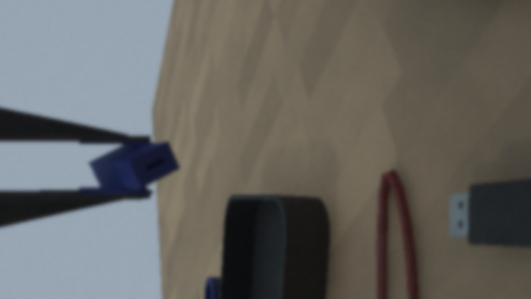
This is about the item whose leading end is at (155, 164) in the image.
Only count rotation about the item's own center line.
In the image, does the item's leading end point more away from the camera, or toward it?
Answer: Toward

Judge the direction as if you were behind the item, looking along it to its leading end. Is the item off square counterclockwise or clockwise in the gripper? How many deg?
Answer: 25.0 deg clockwise

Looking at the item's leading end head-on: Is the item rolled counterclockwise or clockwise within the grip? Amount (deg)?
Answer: 25.0 deg counterclockwise

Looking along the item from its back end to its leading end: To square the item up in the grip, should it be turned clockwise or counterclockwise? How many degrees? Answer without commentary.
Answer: 25.0 deg counterclockwise
